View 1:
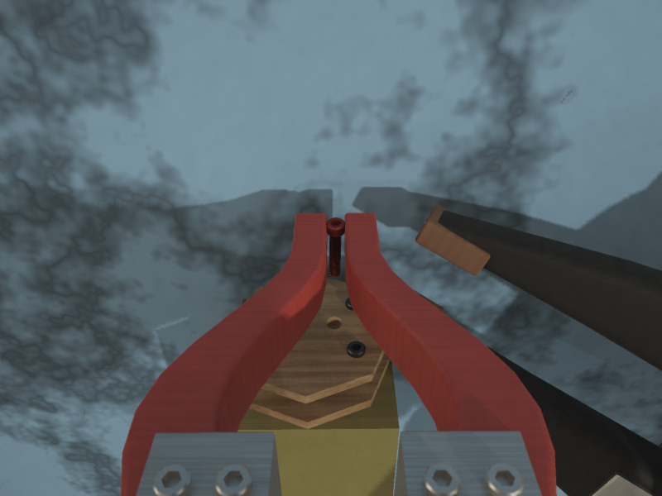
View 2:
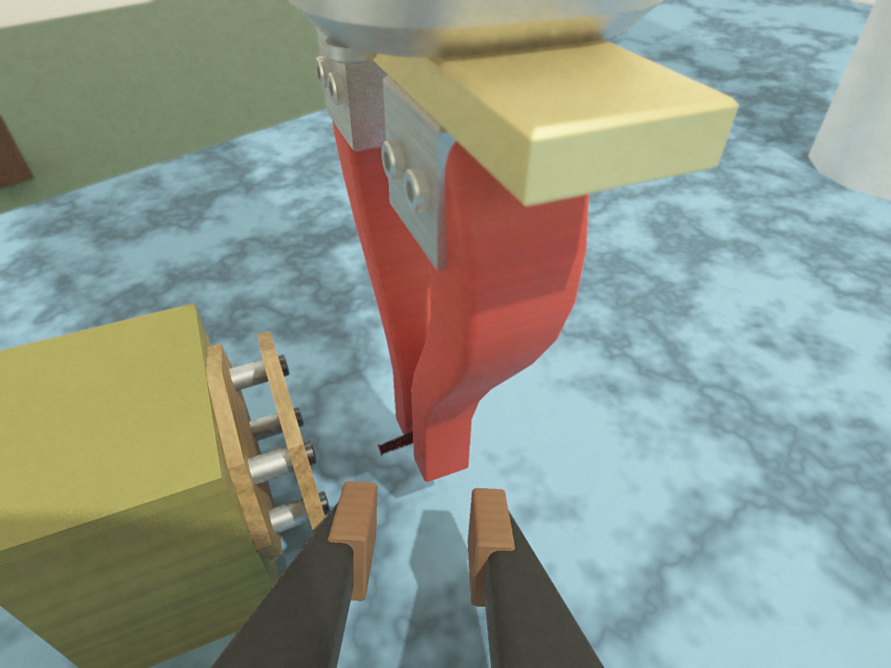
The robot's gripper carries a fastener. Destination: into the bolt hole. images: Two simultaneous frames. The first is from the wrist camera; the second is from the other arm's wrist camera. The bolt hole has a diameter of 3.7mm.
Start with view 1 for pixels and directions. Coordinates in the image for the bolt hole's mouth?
(334, 322)

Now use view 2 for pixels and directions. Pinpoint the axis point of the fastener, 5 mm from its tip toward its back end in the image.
(400, 442)

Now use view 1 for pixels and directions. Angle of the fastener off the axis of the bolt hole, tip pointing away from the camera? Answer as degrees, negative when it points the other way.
5

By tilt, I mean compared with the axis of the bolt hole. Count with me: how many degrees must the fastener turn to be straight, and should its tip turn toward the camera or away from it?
5 degrees, toward the camera.

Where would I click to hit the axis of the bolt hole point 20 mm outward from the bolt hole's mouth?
(333, 266)

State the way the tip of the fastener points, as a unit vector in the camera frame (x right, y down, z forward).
[-0.01, 0.74, 0.67]

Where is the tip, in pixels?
(334, 273)

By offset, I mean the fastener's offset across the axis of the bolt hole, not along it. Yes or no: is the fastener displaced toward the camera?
No

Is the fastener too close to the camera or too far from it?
Too far

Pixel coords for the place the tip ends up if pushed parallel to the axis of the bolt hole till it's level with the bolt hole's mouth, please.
(335, 314)

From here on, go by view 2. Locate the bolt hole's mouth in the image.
(309, 463)

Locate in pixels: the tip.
(379, 450)

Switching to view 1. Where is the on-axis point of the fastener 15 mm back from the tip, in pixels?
(335, 229)

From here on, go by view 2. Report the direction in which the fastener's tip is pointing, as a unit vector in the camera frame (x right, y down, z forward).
[-0.93, 0.32, -0.20]

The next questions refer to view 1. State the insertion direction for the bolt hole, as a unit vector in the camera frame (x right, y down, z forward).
[0.02, 0.80, 0.60]

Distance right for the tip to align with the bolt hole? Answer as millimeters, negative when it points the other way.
-0.3

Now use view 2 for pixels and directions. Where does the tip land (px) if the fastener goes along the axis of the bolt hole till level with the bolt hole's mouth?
(312, 473)

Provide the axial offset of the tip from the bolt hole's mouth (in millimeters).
15.0 mm

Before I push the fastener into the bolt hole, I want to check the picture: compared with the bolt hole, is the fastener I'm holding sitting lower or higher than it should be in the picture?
lower

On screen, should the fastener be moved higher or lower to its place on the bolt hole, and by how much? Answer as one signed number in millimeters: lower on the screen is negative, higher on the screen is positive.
+2.2 mm
